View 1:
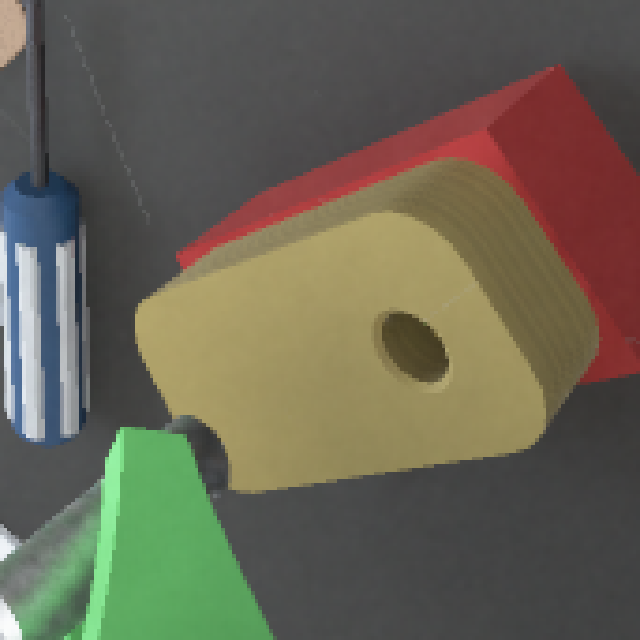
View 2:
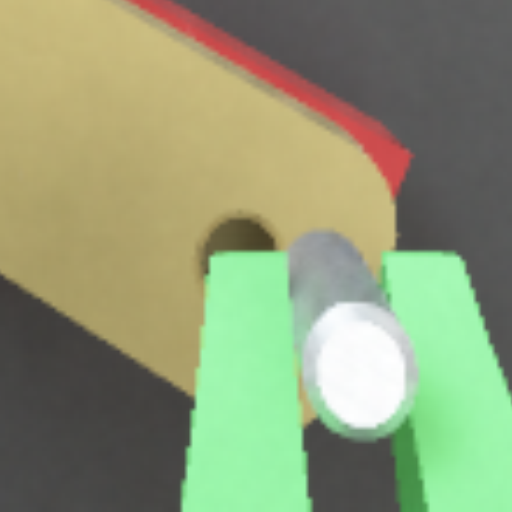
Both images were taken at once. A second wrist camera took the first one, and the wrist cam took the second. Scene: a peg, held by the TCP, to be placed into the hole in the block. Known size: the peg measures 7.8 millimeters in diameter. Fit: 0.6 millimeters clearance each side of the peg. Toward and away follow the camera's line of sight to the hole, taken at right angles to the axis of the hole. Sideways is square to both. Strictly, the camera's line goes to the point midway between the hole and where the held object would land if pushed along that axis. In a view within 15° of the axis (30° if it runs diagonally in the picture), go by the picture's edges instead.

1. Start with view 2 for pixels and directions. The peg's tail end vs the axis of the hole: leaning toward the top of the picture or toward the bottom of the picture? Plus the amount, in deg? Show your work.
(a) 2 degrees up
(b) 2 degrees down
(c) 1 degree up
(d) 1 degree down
Tip at [322, 278]
30 mm back along its center line: [361, 372]
If it were straight, that would be at [367, 393]
The difference has a component of 20.3 px toward the top of the picture
At about 18.05 px/mm, that's 20.3 / 18.05 = 1.1 mm
Its tail end leans asin(1.1 / 30) = 2° that way, so its tip points toward the bottom of the picture
Answer: a
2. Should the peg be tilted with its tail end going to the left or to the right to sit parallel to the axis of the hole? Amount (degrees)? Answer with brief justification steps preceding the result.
Tip at [322, 278]
30 mm back along its center line: [361, 372]
If it were straight, that would be at [367, 393]
The difference has a component of 5.4 px to the left
At about 15.11 px/mm, that's 5.4 / 15.11 = 0.4 mm
Its tail end leans asin(0.4 / 30) = 1° that way, so its tip points to the right
Answer: right, 1 degree
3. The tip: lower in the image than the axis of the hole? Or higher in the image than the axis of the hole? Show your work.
Tip at [322, 278], hole at [241, 265]
Gap along the axis ≈ 37.9 mm
Pushed straight in, it lands at [289, 194]
Its miss has a component of 70.2 px toward the top of the picture
Scale that way ≈ 10.25 px/mm
Offset = 70.2 / 10.25 = 6.8 mm
Answer: higher
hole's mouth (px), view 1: [411, 351]
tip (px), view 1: [206, 448]
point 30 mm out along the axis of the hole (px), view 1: [282, 490]
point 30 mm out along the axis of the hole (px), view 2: [254, 345]
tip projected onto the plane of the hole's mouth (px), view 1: [381, 281]
